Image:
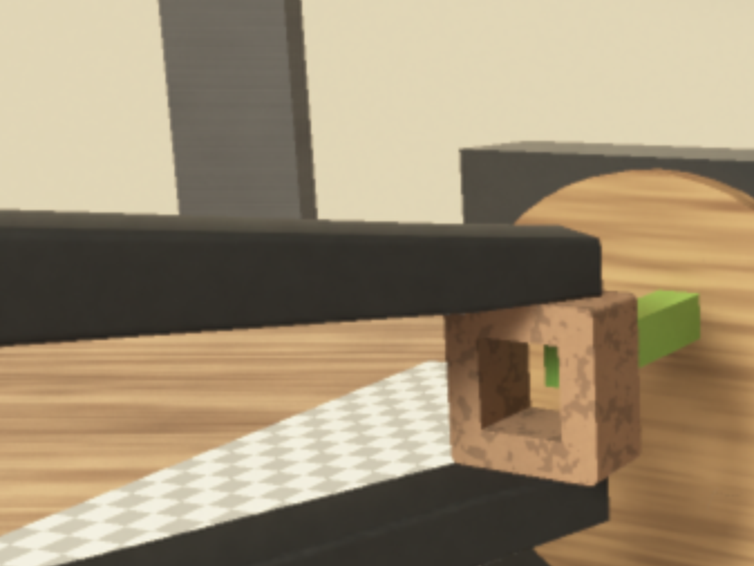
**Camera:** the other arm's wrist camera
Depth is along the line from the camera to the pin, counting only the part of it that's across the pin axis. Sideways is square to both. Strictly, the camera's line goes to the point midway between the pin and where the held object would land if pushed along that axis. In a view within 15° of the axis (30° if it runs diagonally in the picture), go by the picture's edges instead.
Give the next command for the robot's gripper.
It's lined up and straight, so slide it straight on.
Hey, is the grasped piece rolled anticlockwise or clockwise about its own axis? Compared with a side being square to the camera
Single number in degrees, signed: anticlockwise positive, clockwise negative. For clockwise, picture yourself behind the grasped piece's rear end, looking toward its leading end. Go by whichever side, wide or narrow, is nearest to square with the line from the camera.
-26
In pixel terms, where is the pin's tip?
[566, 363]
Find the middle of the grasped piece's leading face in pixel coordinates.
[567, 367]
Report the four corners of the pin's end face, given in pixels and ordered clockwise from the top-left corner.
[542, 334], [588, 339], [590, 392], [545, 386]
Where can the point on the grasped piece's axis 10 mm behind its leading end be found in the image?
[531, 383]
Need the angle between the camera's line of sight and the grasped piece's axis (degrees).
38°
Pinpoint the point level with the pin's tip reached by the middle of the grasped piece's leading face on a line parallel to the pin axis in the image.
[568, 367]
